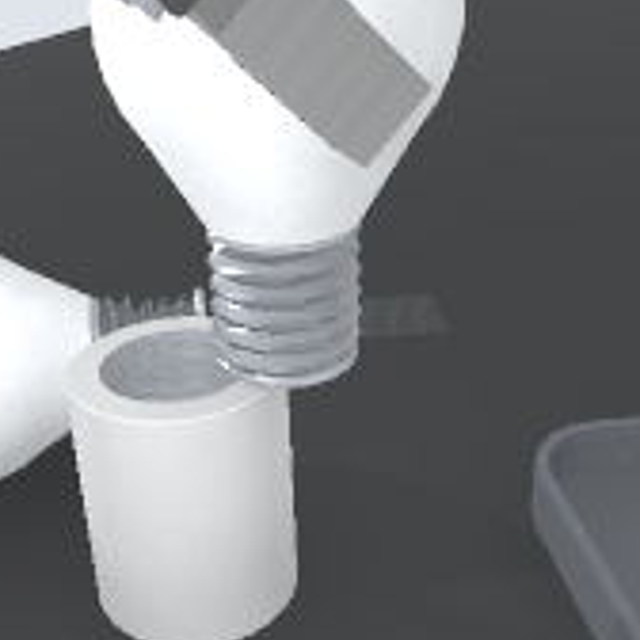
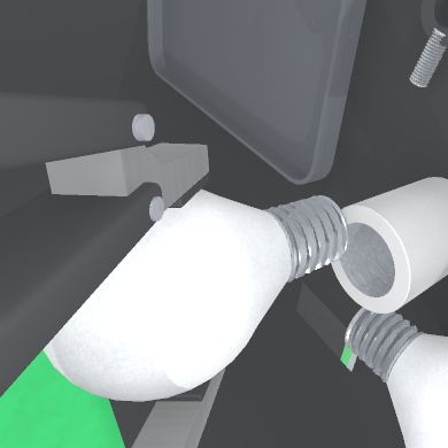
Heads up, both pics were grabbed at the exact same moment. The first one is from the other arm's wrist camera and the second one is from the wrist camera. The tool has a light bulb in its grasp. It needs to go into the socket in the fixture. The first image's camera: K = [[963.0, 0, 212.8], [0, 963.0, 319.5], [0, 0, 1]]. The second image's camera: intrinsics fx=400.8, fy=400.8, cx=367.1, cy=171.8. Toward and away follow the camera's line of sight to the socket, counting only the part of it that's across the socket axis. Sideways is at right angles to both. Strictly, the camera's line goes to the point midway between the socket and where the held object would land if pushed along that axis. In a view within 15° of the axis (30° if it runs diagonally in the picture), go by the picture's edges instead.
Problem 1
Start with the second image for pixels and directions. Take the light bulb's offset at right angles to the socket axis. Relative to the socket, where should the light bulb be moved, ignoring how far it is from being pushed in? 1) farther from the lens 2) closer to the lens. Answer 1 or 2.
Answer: 2

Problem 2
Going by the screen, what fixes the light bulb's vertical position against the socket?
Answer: Bring it lower

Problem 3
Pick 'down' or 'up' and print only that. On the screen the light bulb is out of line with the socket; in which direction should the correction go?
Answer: down
